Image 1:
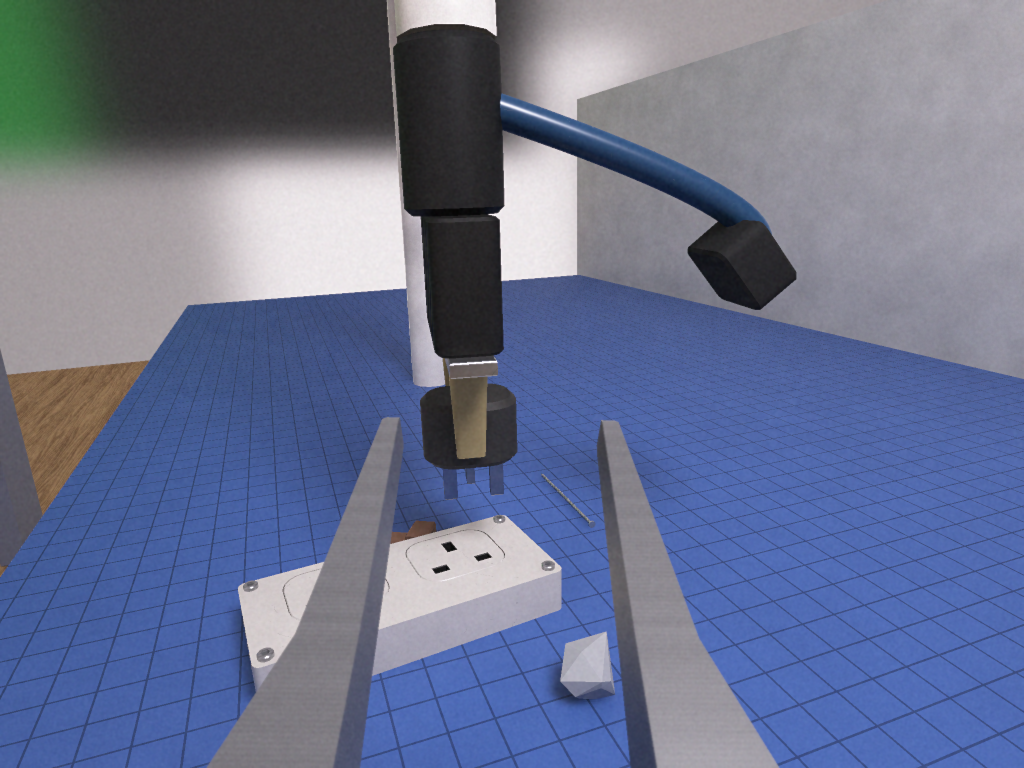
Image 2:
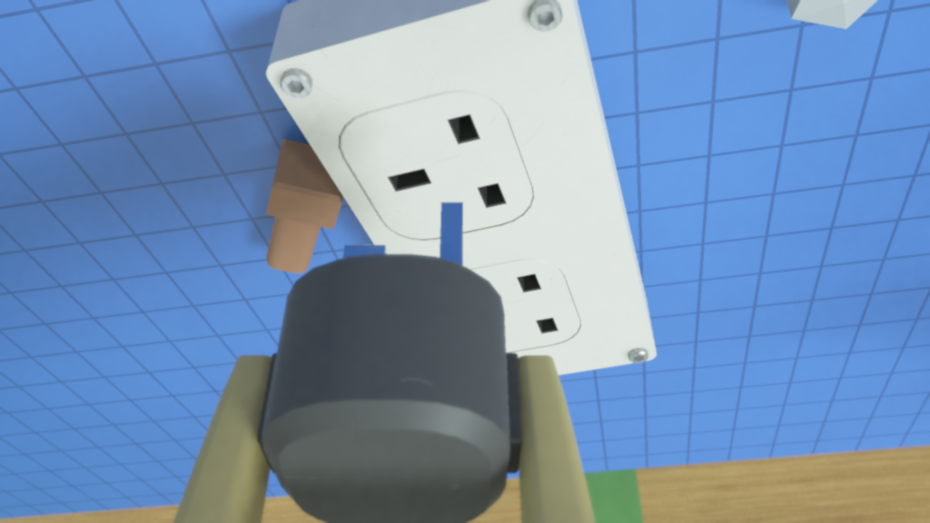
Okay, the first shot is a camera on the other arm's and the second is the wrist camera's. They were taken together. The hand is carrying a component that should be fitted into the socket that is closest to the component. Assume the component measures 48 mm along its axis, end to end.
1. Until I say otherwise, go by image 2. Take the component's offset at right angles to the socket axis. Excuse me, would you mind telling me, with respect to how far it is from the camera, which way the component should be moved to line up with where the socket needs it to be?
Farther from the camera

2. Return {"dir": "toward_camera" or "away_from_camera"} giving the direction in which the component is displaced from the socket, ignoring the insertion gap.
{"dir": "toward_camera"}

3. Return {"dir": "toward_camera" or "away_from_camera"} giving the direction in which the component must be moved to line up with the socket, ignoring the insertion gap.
{"dir": "away_from_camera"}

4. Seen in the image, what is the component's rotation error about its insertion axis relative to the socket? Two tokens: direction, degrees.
clockwise 18

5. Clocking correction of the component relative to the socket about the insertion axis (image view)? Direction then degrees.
CCW 18 deg

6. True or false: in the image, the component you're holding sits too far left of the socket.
True

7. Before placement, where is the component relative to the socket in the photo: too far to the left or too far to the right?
It's too far to the left.
